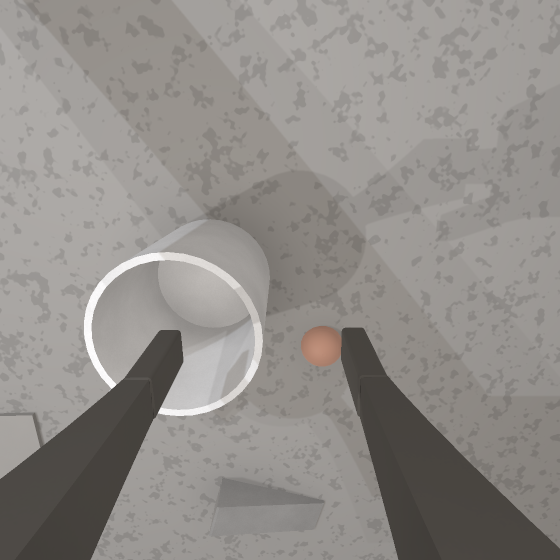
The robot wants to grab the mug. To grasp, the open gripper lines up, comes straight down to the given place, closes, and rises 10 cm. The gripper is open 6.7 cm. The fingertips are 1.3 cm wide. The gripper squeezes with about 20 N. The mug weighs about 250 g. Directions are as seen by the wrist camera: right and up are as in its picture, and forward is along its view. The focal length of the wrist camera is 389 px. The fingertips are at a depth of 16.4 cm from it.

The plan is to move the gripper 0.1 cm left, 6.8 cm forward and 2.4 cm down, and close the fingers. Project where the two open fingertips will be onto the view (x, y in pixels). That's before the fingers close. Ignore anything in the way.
(209, 366) and (321, 365)

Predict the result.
A finger hits the mug on the way in.
